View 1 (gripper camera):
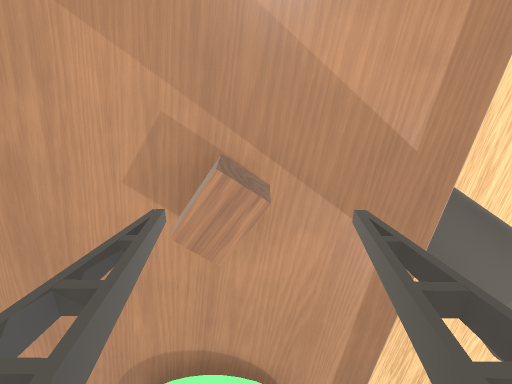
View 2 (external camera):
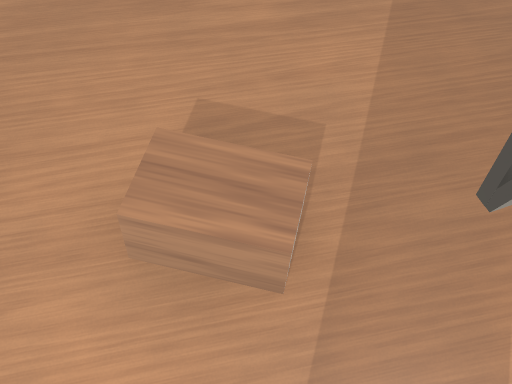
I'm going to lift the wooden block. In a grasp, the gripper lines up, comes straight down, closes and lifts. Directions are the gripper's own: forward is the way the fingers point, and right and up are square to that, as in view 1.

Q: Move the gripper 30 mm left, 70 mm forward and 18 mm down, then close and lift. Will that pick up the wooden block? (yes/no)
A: no

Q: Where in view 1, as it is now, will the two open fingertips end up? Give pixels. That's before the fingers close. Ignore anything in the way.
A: (152, 186) and (269, 186)

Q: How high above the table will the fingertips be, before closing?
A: 19 mm

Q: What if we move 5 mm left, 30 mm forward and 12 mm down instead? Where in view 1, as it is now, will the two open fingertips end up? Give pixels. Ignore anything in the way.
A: (175, 206) and (323, 207)

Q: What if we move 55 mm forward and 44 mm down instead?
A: (199, 235) and (319, 235)

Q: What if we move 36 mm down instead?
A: (175, 287) and (342, 288)

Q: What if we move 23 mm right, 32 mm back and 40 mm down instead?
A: (220, 360) and (431, 362)

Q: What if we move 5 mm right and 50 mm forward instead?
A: (200, 170) and (336, 170)

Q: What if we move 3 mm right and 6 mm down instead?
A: (175, 228) and (359, 228)

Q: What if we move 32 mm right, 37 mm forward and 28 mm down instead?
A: (251, 229) and (388, 229)
